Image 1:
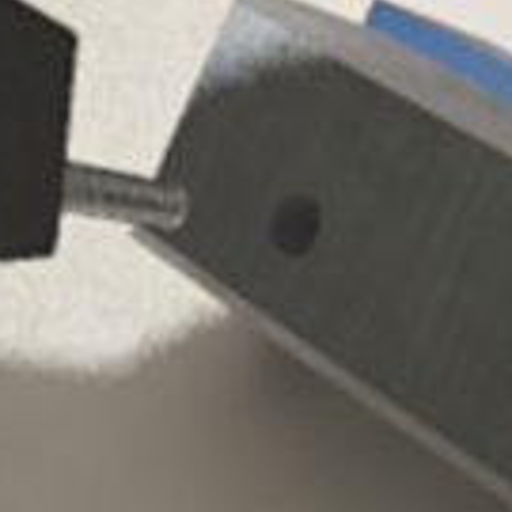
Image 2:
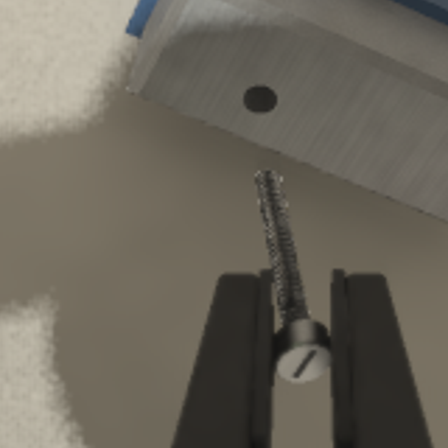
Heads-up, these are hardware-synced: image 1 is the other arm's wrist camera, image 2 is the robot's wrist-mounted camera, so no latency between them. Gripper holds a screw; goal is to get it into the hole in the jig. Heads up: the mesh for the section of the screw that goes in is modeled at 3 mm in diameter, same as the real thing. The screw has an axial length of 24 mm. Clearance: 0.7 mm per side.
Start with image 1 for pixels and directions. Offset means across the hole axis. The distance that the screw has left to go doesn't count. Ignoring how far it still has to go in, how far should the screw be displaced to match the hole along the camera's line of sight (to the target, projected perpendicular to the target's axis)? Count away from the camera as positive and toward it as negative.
+1.6 mm

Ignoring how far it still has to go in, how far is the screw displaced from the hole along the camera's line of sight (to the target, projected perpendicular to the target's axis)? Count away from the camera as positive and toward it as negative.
-1.6 mm

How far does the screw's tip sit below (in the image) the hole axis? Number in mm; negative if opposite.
0.9

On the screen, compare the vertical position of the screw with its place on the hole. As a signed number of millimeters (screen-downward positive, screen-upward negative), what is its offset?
+0.9 mm

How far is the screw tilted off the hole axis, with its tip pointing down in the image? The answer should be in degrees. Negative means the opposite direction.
-2

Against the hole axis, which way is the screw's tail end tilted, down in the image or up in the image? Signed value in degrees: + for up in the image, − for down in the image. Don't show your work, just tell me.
-2

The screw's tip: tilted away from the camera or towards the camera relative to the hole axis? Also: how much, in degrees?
away, 11 deg

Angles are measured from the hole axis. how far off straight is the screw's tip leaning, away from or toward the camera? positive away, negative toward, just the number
+11°
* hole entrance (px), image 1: (295, 224)
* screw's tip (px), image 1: (168, 205)
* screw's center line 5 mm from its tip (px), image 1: (120, 196)
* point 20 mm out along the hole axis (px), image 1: (72, 166)
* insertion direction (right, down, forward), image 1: [0.49, 0.21, 0.85]
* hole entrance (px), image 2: (260, 99)
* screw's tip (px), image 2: (267, 177)
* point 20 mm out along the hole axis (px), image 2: (252, 212)
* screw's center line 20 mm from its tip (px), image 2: (297, 329)
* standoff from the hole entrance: 13.2 mm
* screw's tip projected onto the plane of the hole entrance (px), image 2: (271, 107)
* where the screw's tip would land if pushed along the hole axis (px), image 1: (309, 241)

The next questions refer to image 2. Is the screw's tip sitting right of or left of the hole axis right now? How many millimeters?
right, 1.5 mm

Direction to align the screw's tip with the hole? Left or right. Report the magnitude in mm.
left, 1.5 mm
